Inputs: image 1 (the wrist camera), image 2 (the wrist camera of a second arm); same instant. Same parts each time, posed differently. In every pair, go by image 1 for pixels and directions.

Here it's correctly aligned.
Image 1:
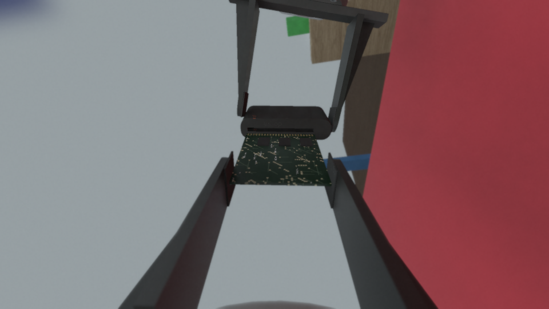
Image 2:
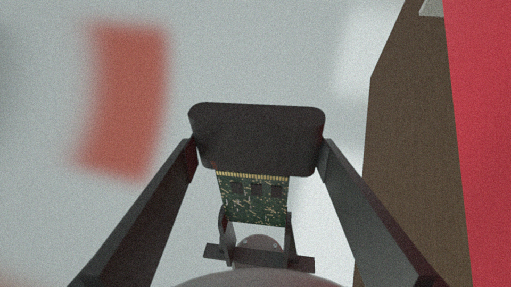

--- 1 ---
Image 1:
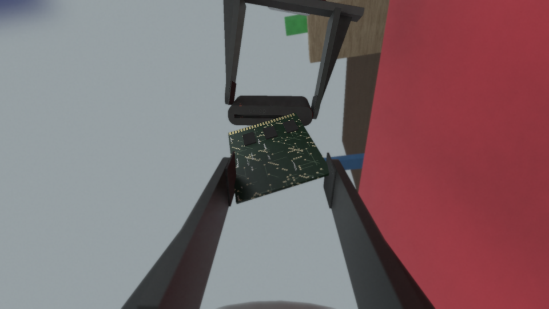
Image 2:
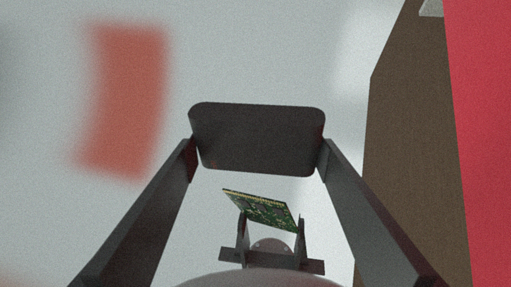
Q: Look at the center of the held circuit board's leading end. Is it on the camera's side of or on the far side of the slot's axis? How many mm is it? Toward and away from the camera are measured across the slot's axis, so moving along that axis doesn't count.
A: Camera's side, 4 mm
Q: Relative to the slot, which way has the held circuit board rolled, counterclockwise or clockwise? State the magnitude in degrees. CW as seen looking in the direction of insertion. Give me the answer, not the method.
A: Counterclockwise, 14°
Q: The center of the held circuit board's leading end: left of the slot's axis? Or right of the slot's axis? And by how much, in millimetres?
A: Left, 1 mm

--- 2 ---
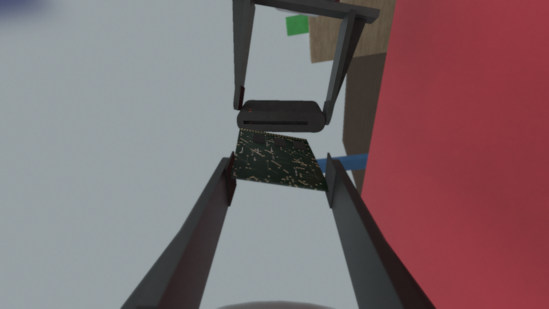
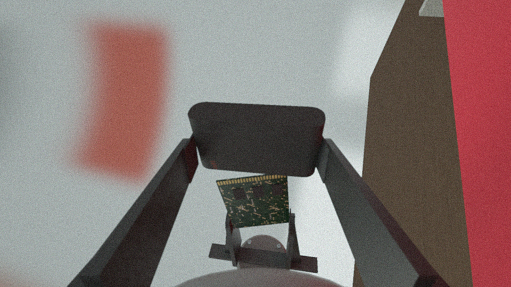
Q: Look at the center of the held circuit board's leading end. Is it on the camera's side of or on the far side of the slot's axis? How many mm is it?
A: Far side, 3 mm
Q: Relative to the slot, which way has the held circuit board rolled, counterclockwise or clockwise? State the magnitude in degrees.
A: Clockwise, 11°
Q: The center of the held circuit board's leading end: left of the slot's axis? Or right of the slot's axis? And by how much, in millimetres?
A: Left, 1 mm
